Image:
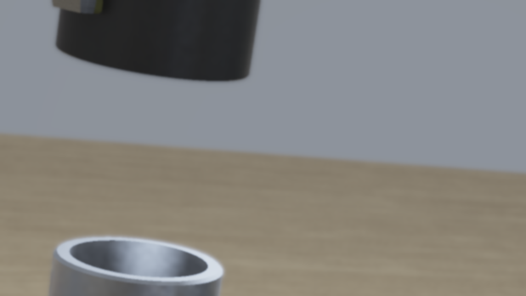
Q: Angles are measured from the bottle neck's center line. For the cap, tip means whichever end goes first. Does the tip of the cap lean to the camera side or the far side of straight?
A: It leans to the far side, by 2°.
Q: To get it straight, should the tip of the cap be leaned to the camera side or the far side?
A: Lean it 2° to the camera side.
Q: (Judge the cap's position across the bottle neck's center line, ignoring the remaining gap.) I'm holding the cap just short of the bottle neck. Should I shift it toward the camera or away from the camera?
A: I should shift it toward the camera.
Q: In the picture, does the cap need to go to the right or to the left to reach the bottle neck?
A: It needs to go to the right.
